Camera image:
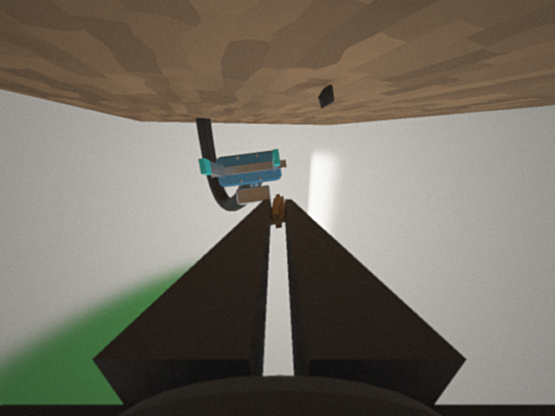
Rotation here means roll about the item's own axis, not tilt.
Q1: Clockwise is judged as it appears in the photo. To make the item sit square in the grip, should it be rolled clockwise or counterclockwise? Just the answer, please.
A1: Clockwise
